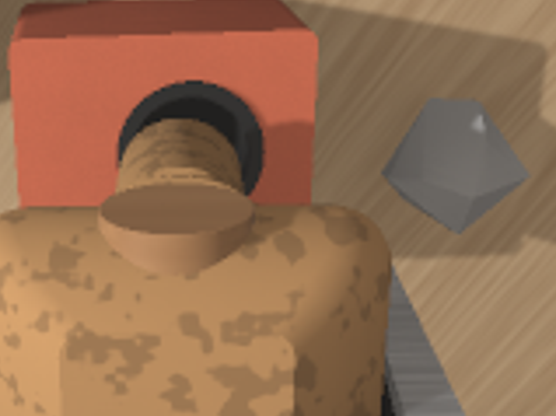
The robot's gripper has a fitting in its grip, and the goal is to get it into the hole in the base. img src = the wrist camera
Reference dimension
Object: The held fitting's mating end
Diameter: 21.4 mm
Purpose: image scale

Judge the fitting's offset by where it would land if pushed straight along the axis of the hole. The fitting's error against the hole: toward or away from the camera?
Toward
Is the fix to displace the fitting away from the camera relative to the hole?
Yes
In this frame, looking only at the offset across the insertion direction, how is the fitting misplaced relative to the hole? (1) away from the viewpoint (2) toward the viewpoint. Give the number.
2
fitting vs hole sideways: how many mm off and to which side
2.9 mm, left
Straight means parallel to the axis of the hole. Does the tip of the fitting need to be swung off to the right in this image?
No.
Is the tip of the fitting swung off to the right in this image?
Yes.
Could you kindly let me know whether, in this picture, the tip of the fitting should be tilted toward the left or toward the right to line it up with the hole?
The tip should be tilted toward the left.
